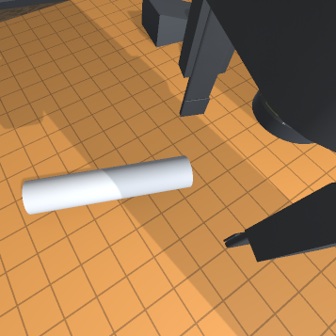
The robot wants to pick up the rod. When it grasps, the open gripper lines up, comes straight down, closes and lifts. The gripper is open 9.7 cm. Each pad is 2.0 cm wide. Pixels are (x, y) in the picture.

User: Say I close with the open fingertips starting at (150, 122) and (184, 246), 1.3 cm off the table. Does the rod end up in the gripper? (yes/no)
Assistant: yes
